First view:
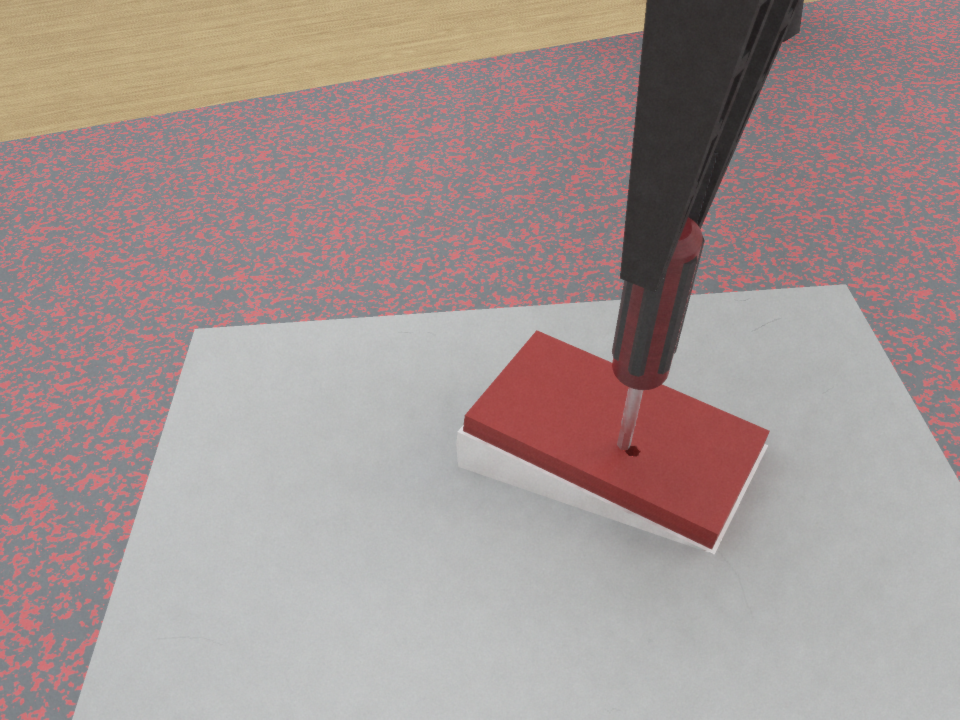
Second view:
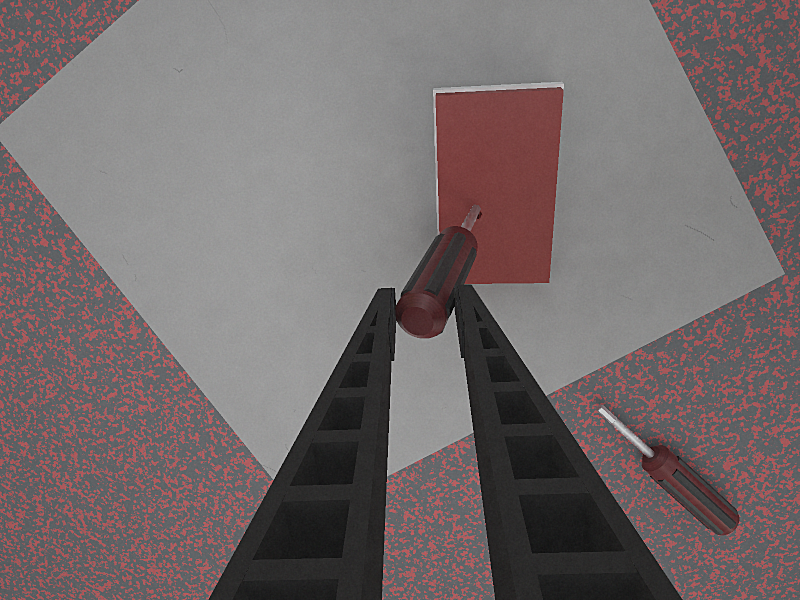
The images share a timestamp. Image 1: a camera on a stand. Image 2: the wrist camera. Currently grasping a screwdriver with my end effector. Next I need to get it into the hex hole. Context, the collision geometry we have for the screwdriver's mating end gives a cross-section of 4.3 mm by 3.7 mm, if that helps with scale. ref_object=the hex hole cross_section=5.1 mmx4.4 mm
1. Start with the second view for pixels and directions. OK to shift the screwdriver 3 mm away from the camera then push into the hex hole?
Not yet. Swing the screwdriver's rear end 11.9 degrees right, pivoting on its tip. Then make that move, and slide it straight in.
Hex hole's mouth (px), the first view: [632, 450]
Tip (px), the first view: [623, 445]
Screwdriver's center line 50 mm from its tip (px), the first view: [645, 346]
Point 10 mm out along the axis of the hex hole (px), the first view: [638, 428]
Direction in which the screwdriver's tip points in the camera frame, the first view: [-0.01, 0.60, 0.80]
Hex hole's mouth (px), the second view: [476, 214]
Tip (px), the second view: [476, 208]
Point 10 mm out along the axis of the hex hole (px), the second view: [476, 222]
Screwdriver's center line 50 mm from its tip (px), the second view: [451, 256]
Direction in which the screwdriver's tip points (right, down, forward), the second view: [0.29, -0.48, 0.83]
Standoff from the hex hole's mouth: 1 mm
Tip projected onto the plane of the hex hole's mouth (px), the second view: [476, 208]
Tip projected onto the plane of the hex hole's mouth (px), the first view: [623, 446]
